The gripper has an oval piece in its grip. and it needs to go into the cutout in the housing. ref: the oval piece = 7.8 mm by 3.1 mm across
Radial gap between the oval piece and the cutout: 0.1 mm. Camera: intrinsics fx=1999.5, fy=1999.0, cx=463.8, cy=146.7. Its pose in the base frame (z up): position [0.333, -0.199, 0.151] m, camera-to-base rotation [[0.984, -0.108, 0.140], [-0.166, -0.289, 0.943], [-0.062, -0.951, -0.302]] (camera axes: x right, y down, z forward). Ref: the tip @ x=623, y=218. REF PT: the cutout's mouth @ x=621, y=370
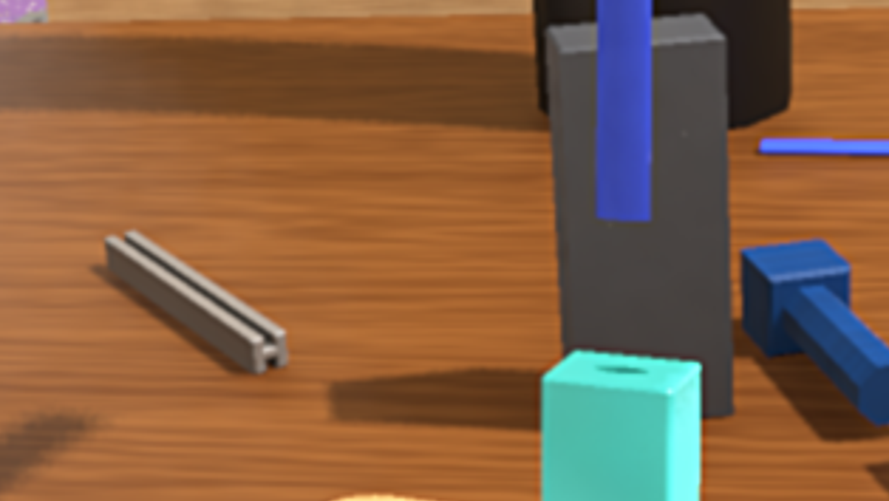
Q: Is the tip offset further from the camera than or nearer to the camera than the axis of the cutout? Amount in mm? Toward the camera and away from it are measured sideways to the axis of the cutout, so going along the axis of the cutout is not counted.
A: 0.0 mm
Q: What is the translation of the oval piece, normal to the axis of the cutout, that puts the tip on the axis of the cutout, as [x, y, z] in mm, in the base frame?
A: [-0.1, 0.0, 0.0]
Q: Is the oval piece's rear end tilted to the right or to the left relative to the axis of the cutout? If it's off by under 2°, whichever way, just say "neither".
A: neither
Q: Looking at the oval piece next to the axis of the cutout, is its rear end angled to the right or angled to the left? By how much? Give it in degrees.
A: 0°
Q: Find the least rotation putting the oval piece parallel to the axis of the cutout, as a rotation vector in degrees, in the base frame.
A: [0, 0, 0]
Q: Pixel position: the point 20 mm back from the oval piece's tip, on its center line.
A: x=623, y=76
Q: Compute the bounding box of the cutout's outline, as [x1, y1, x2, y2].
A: [594, 365, 649, 374]
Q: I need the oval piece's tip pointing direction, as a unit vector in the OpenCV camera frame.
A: [0.01, 0.99, 0.17]
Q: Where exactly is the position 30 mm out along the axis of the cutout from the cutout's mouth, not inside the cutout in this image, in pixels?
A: x=622, y=162
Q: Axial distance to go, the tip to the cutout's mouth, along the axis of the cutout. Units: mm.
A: 22.1 mm
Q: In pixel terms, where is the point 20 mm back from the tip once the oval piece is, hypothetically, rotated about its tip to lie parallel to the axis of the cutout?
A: x=623, y=76
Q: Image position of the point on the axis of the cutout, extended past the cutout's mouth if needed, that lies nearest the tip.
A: x=622, y=218
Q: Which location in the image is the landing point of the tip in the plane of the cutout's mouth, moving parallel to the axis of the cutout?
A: x=622, y=370
